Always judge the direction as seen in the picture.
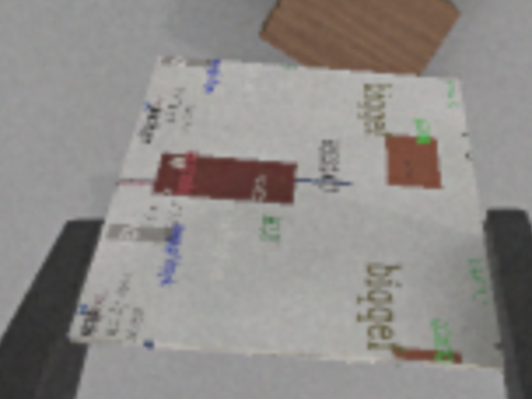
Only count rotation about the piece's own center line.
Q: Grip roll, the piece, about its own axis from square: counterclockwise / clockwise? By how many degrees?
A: clockwise, 7 degrees
